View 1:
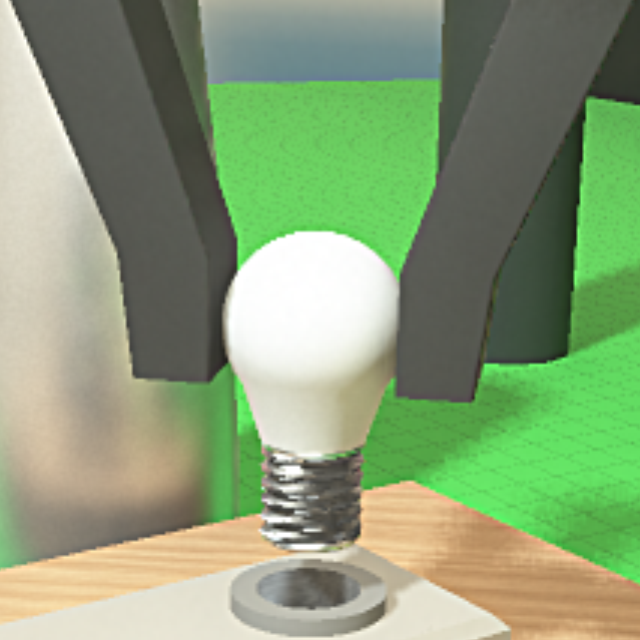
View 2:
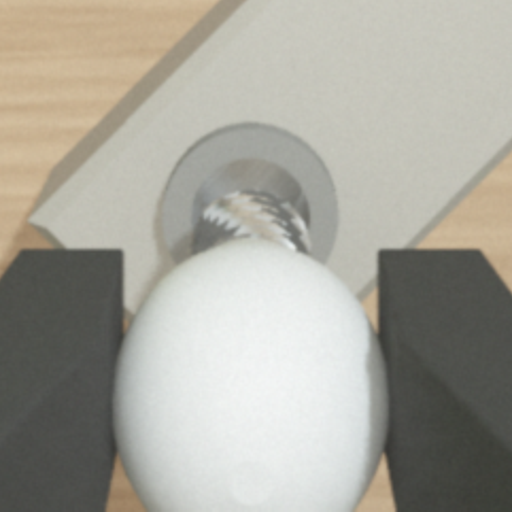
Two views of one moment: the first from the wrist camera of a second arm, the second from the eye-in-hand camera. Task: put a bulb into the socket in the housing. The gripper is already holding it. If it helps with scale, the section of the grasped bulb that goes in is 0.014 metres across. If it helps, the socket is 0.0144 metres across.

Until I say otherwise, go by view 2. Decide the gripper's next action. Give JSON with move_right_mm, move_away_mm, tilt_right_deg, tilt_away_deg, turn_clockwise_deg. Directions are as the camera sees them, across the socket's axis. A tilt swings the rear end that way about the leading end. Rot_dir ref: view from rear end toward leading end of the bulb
{"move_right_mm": 0.0, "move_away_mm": -0.1, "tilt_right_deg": 0, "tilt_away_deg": 0, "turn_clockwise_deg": 0}
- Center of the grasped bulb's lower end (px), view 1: x=310, y=536
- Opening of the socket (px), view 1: x=308, y=588
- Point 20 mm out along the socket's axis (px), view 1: x=312, y=449
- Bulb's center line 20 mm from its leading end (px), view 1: x=314, y=394
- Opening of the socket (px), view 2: x=250, y=217
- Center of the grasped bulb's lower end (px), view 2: x=250, y=246
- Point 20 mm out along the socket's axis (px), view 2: x=250, y=298
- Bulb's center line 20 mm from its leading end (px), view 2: x=250, y=337
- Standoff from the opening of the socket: 8 mm
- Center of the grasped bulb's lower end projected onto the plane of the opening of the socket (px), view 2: x=250, y=218
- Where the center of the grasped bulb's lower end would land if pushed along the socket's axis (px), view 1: x=309, y=587
